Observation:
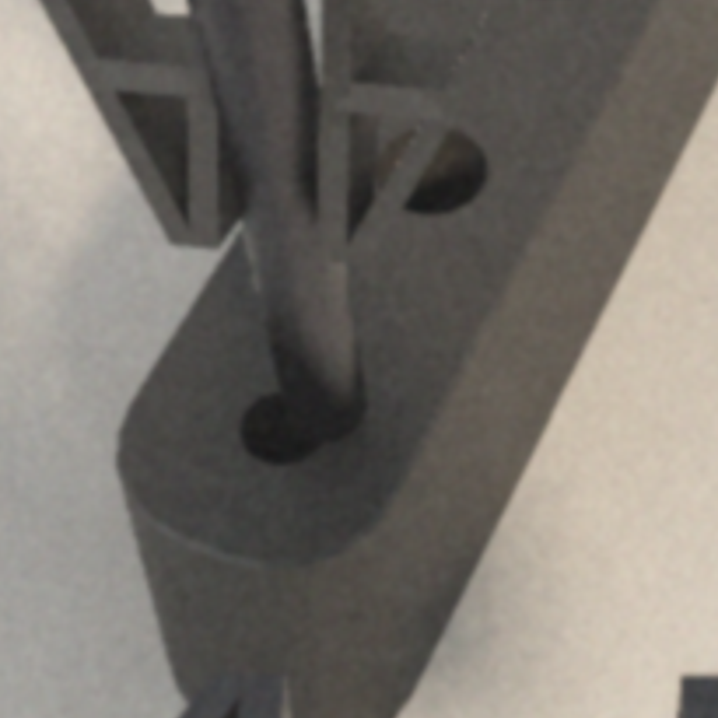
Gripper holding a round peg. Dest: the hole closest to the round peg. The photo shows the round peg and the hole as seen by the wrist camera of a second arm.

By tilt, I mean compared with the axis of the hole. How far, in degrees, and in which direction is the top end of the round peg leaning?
2° to the left
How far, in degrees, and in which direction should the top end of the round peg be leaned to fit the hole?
2° to the right
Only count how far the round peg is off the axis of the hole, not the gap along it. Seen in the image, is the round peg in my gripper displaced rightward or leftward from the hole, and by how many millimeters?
Rightward, 4.2 mm
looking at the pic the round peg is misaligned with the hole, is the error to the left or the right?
to the right
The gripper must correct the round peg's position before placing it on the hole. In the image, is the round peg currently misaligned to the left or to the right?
To the right
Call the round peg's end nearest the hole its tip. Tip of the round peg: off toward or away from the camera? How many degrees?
Away, 7°
